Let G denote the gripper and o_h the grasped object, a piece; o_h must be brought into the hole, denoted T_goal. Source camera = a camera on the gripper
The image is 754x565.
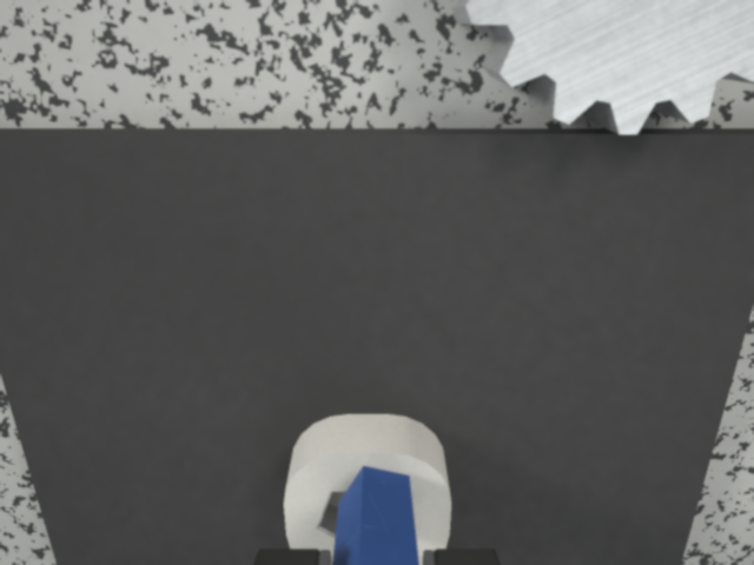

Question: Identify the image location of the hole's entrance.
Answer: (357, 518)

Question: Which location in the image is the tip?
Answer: (378, 499)

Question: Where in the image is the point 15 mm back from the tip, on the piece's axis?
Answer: (379, 549)

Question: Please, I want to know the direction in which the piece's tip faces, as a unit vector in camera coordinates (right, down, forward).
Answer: [0.00, -0.19, 0.98]

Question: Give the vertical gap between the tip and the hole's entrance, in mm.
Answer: 1.7 mm

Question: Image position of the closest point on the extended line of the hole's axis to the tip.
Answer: (356, 524)

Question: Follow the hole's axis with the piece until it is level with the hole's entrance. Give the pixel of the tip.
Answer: (378, 493)

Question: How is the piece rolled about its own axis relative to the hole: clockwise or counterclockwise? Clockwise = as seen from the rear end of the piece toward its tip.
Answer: clockwise

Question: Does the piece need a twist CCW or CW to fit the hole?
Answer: It needs a 13.3° twist CCW.

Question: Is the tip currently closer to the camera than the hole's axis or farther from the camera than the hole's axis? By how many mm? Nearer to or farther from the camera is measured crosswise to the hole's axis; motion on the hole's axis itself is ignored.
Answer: closer, 6.5 mm

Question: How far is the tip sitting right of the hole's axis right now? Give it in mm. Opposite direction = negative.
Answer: 4.2

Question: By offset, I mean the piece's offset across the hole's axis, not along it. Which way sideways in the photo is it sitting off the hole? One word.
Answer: right

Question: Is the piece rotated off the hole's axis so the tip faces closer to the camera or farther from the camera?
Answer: farther

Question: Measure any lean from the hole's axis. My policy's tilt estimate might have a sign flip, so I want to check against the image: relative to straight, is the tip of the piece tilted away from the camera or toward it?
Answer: The tip is tilted away from the camera.
